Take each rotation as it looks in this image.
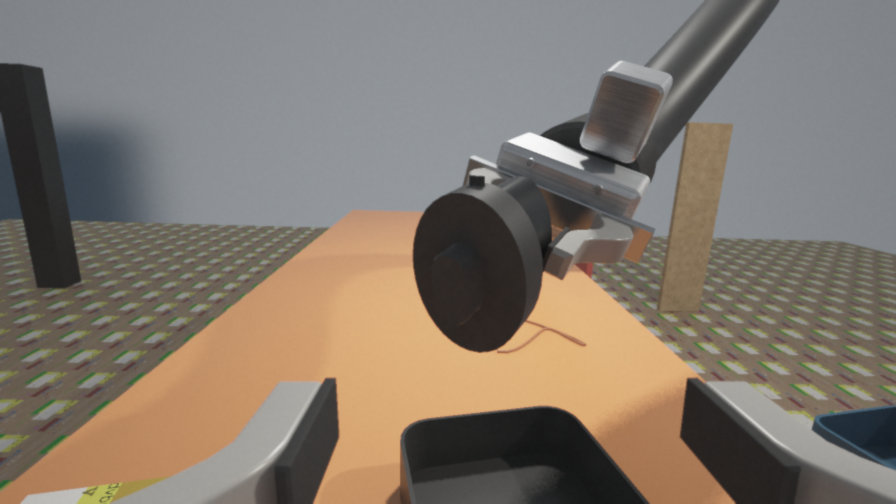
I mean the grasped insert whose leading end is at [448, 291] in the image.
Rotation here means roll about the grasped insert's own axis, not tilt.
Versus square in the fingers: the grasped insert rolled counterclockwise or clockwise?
counterclockwise
